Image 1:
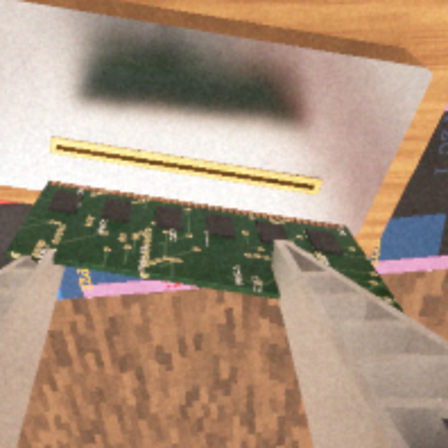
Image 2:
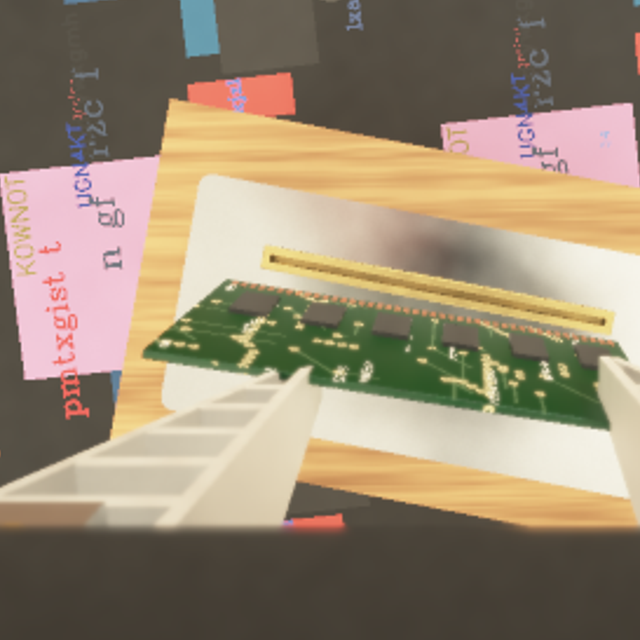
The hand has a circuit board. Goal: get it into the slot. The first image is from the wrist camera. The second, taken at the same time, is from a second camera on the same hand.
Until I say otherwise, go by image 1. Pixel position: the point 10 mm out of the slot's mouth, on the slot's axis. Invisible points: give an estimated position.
(187, 182)

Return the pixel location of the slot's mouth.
(186, 167)

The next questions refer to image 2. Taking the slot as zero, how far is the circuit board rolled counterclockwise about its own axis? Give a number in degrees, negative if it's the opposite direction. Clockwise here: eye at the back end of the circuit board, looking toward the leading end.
1.3

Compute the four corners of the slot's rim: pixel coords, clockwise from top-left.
(277, 255), (599, 317), (598, 325), (275, 263)

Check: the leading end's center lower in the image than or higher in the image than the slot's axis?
Lower

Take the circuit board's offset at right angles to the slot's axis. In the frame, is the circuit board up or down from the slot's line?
It's down from the line in the frame.

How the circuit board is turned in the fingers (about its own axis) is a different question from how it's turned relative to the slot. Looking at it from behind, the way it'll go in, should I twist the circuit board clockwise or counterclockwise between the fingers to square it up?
counterclockwise

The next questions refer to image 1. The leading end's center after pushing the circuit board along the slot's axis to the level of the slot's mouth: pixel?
(192, 159)

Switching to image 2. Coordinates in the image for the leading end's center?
(423, 313)

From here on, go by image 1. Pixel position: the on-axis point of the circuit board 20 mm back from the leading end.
(198, 232)

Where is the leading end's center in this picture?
(195, 204)

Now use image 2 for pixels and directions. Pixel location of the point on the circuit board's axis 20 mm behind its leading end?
(418, 341)

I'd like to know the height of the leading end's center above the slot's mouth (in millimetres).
28.7

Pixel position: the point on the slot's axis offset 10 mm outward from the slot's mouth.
(435, 293)

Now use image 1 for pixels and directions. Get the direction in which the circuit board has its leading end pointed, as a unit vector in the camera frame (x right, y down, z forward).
[0.08, -0.43, 0.90]

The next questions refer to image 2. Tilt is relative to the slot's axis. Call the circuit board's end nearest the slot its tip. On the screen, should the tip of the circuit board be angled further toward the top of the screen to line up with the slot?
No

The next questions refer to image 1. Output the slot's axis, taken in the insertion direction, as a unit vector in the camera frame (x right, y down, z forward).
[0.06, -0.59, 0.81]

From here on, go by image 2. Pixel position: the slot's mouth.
(437, 290)

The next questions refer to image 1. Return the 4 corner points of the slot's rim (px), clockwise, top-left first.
(61, 145), (310, 184), (308, 189), (60, 150)

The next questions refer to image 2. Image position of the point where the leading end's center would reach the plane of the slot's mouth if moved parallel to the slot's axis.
(429, 302)

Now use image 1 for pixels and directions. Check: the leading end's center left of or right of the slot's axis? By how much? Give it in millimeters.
2.2 mm right

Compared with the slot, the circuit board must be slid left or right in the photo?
Left
